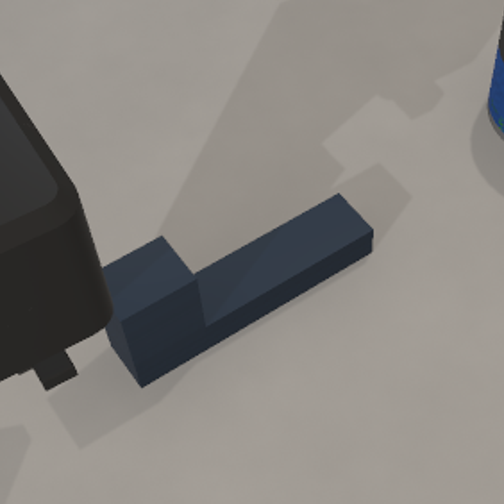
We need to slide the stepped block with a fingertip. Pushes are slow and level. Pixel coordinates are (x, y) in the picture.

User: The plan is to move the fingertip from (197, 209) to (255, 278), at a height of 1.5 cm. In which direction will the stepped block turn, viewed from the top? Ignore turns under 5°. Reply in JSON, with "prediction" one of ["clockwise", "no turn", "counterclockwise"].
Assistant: {"prediction": "clockwise"}
